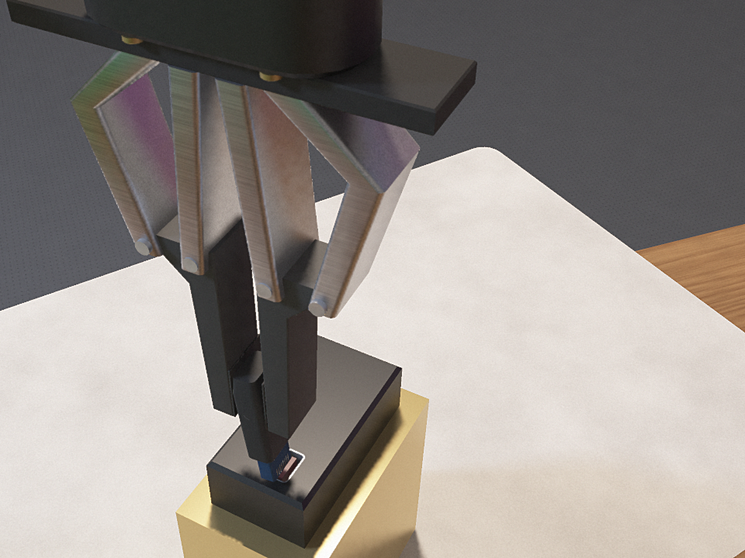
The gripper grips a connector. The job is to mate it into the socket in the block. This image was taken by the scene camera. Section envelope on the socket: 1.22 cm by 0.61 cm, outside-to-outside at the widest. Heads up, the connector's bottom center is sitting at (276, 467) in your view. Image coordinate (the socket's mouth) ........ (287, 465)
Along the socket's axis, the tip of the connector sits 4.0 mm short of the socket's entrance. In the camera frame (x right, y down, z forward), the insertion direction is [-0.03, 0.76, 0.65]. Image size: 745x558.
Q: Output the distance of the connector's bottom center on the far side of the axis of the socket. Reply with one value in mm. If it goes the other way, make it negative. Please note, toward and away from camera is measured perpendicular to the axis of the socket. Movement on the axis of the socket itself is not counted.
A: -3.5
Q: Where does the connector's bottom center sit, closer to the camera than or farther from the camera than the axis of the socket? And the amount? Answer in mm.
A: closer, 3.5 mm
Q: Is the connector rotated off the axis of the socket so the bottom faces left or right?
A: right
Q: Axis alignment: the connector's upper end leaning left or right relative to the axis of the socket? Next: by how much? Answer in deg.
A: left, 6.3°
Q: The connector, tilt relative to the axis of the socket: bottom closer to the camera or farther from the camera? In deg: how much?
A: closer, 4.5°
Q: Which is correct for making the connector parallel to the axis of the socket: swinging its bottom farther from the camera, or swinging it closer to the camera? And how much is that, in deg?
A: farther, 4.5°
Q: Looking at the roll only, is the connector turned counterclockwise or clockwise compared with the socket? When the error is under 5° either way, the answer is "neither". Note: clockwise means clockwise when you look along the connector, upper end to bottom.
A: neither
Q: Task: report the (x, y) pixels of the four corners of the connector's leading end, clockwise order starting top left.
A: (278, 452), (292, 457), (274, 482), (260, 478)
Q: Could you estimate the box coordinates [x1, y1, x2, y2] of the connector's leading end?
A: [260, 452, 292, 482]
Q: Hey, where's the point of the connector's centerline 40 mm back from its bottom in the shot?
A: (256, 377)
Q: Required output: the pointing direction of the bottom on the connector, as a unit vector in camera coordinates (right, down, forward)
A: [0.09, 0.80, 0.60]
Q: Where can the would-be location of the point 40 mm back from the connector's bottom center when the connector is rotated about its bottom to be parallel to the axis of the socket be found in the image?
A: (271, 382)
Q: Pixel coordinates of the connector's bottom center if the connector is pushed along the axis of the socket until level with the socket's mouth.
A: (277, 475)
